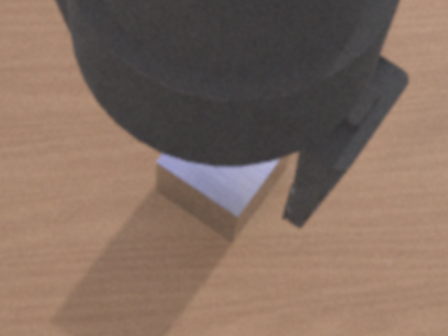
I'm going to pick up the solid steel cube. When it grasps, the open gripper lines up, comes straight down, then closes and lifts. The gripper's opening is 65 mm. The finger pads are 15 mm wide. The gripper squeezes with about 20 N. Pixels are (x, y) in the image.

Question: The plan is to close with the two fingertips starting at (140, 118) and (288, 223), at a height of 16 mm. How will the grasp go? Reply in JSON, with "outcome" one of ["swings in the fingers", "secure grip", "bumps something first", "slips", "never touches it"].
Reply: {"outcome": "secure grip"}
